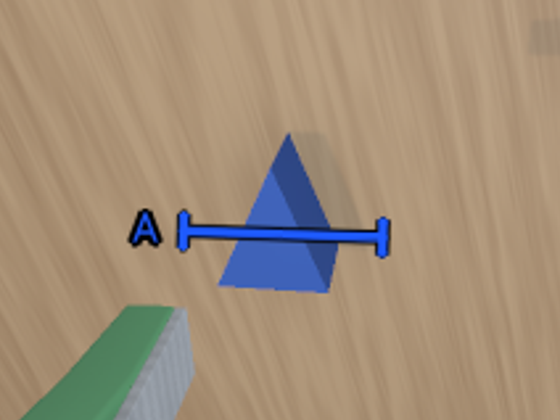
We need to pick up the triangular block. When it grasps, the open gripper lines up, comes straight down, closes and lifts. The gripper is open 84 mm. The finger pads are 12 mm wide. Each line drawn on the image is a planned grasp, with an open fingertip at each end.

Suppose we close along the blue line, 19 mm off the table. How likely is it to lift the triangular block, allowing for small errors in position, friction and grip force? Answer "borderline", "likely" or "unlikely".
likely
